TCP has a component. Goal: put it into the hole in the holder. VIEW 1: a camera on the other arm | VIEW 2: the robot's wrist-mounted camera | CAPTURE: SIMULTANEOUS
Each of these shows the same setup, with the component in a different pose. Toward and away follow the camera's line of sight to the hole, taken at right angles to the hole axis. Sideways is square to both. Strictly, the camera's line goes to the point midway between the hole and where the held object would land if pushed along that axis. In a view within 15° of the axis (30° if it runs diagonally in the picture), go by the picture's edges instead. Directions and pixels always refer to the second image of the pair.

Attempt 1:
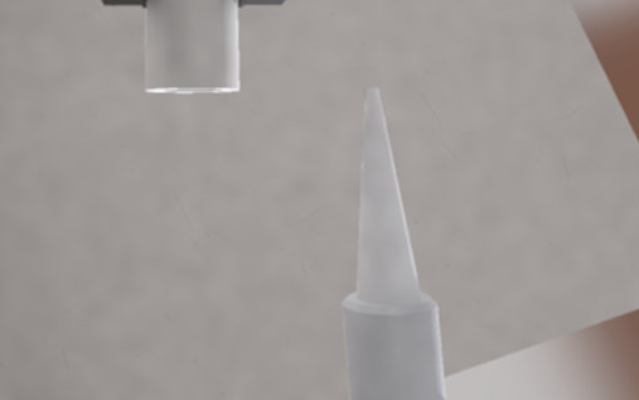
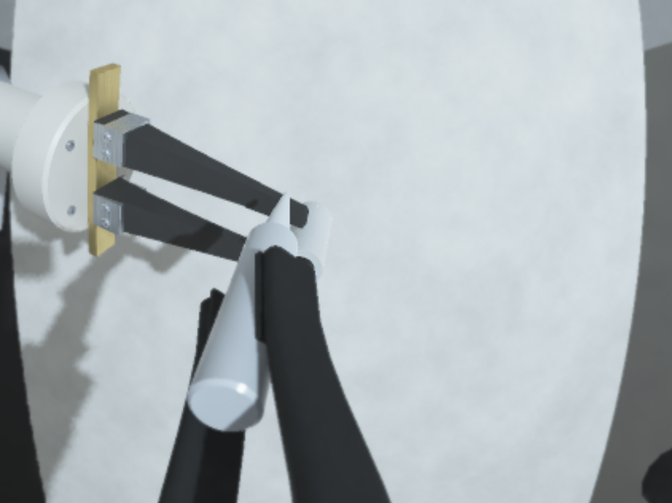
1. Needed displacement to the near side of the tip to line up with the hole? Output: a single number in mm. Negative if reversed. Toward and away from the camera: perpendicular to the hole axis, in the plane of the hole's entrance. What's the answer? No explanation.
-29.4
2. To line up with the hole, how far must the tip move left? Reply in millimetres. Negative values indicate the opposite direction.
-12.4
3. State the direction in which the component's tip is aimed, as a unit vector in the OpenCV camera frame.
[0.15, -0.37, 0.92]
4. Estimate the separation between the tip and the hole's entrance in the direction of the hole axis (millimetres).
0.2

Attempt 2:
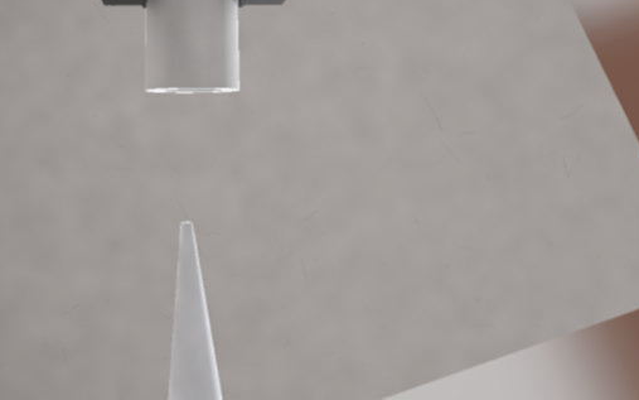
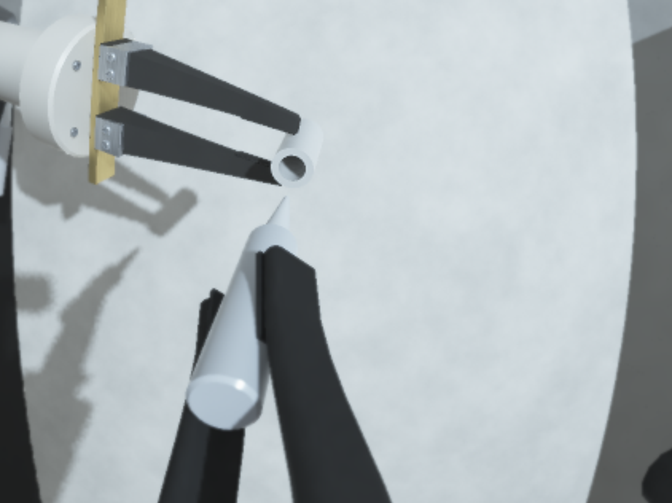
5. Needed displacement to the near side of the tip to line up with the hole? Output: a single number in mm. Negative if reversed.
0.9
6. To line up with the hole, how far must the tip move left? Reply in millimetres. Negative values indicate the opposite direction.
2.2
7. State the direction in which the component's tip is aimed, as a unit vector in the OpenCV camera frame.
[0.15, -0.35, 0.93]
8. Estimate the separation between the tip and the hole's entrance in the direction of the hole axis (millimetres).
24.0

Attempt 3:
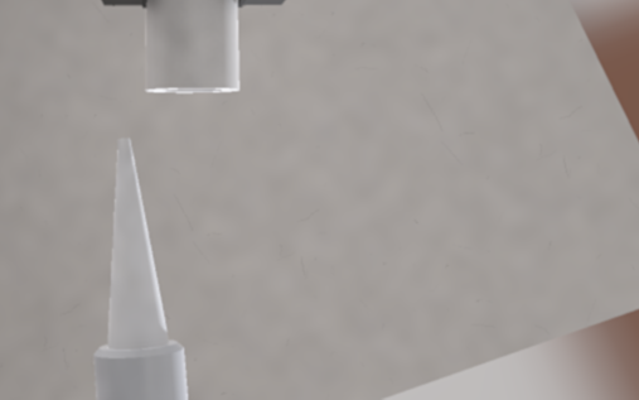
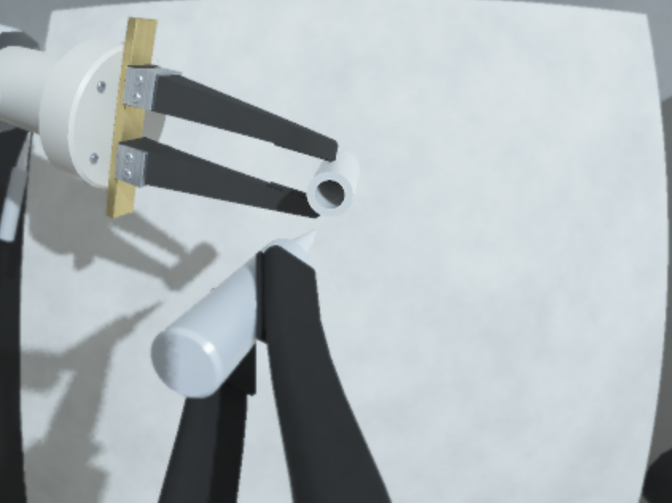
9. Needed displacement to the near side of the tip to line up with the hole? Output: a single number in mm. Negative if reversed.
12.8
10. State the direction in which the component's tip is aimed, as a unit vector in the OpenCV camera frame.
[0.32, -0.14, 0.94]
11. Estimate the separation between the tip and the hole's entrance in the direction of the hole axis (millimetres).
8.7

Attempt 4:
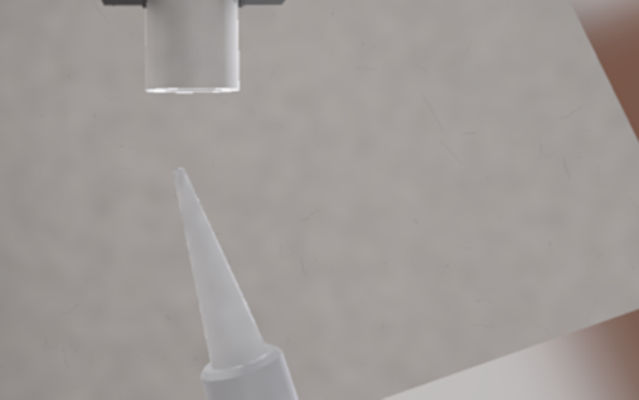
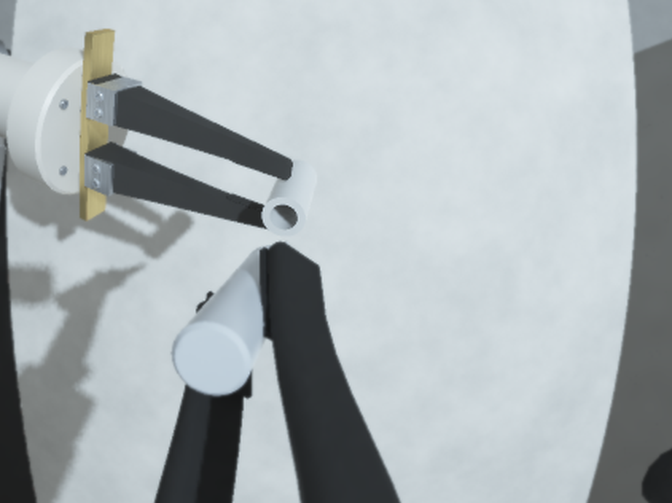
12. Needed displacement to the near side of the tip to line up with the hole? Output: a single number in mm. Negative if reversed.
2.2
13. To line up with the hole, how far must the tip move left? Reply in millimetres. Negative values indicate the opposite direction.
4.3
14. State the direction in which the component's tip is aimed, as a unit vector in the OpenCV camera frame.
[0.17, -0.08, 0.98]
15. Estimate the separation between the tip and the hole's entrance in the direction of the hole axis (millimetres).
14.5

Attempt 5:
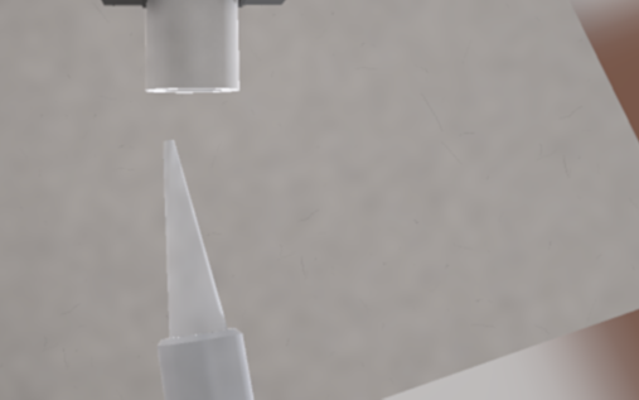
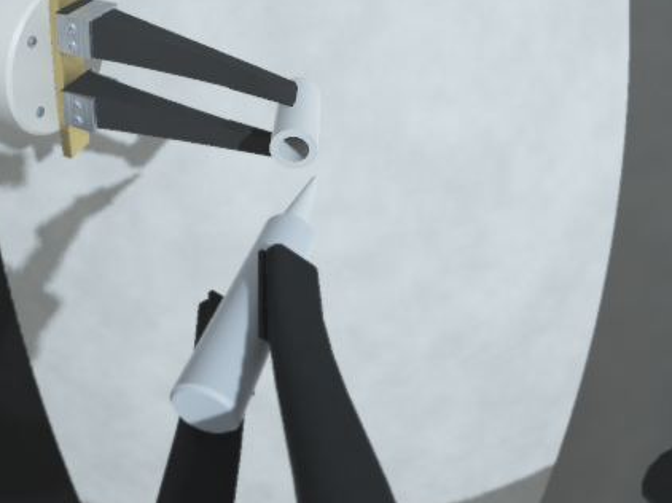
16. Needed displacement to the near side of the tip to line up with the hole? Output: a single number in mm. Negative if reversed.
5.0
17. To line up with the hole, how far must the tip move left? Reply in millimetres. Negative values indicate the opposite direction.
8.2
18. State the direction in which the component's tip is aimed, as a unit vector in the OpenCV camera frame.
[0.29, -0.44, 0.85]
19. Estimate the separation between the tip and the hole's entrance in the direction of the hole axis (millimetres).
9.4

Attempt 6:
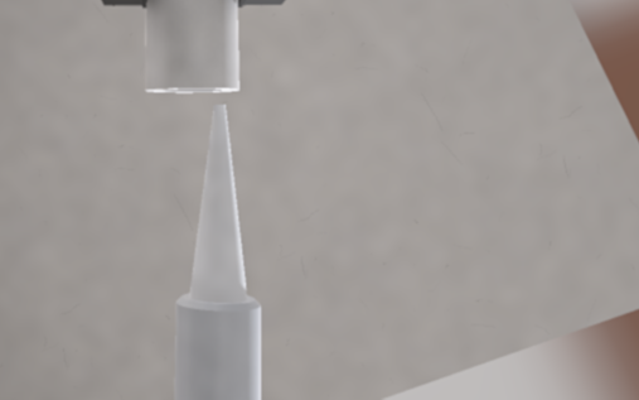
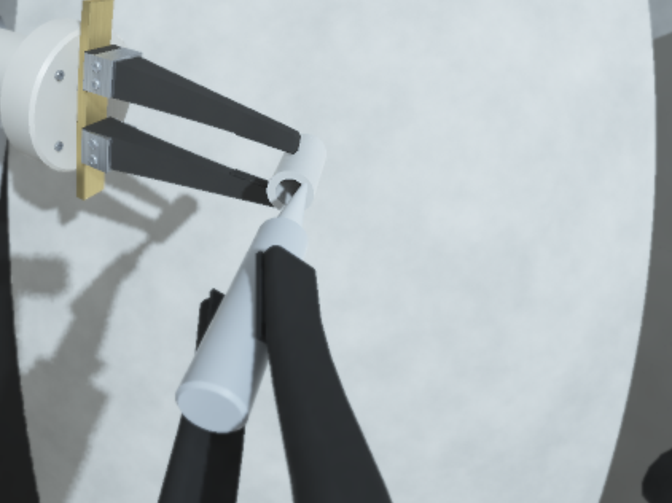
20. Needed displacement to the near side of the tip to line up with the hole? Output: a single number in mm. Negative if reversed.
-6.1
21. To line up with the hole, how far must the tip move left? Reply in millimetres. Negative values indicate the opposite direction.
3.9
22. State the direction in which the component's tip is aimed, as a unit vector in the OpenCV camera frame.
[0.24, -0.41, 0.88]
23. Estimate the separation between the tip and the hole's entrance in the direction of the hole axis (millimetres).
2.5
